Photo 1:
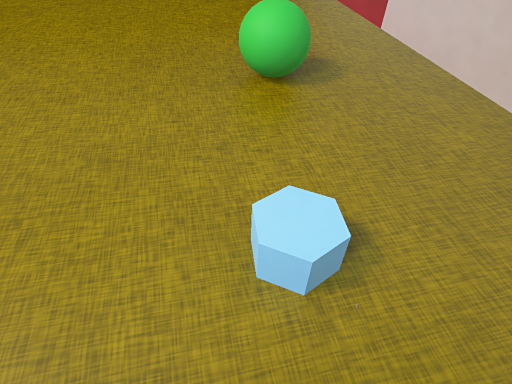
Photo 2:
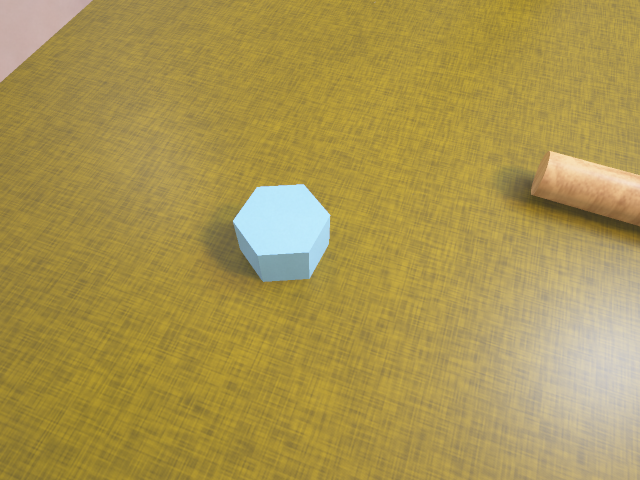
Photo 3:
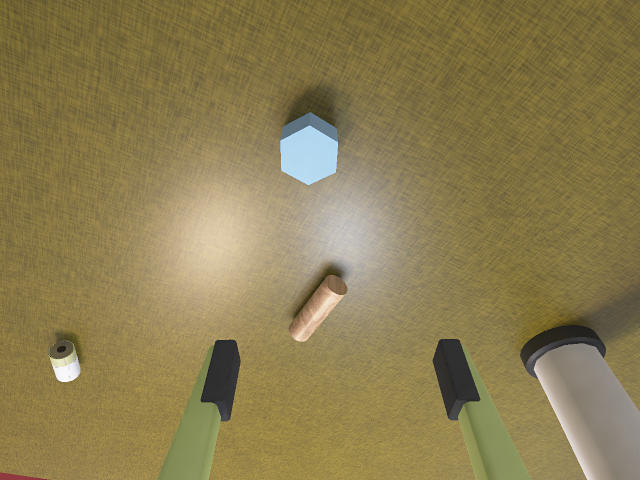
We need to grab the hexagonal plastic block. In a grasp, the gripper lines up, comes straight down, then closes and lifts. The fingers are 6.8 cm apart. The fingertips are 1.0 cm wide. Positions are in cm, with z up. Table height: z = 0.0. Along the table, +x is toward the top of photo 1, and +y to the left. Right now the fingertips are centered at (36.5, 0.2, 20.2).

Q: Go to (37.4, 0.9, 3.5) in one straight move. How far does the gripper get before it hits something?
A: All the way
